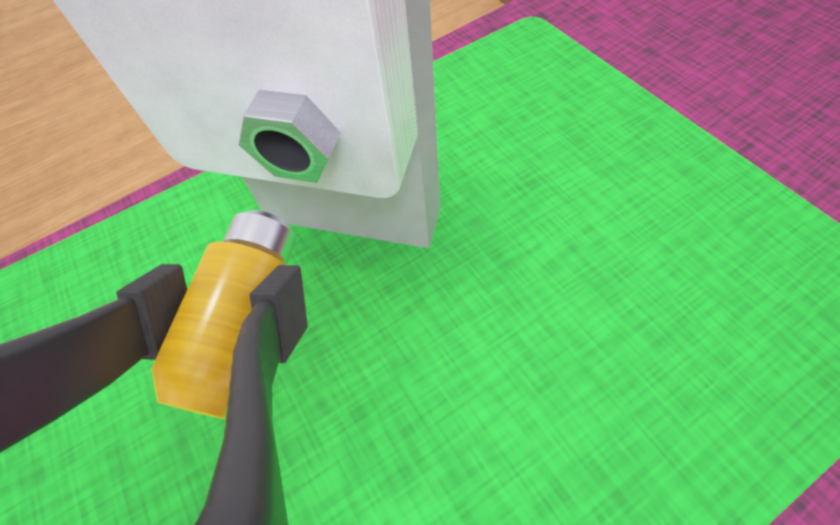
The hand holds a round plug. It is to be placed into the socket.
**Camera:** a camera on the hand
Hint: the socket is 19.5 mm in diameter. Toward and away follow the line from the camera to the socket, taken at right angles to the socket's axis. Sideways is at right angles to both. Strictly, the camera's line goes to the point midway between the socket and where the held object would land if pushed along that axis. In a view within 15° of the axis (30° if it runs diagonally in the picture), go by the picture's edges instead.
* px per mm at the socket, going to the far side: 1.7

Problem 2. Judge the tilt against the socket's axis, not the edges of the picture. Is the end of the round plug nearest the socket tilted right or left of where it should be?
left

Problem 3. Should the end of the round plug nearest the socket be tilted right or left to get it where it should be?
right

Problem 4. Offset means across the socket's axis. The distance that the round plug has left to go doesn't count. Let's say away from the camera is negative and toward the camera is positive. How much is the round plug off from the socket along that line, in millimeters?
+4 mm

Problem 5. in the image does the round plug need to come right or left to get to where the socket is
left

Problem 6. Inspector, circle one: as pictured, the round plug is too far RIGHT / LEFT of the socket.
Right
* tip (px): (268, 222)
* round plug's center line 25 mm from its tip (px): (237, 298)
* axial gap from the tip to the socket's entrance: 28 mm
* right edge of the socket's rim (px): (309, 166)
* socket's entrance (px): (282, 152)
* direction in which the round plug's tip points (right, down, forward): [0.21, -0.88, 0.42]

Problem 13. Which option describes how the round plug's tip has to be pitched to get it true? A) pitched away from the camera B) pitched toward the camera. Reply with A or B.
A

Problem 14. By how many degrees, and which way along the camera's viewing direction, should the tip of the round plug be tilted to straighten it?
3° away from the camera
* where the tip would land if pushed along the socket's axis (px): (302, 154)
